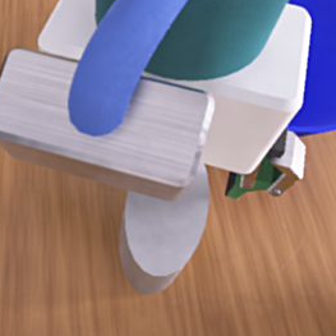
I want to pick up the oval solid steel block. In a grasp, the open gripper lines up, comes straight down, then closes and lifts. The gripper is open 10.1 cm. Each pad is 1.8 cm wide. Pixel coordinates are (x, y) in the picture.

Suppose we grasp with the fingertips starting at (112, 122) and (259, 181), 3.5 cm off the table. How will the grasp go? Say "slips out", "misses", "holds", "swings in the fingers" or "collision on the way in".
slips out
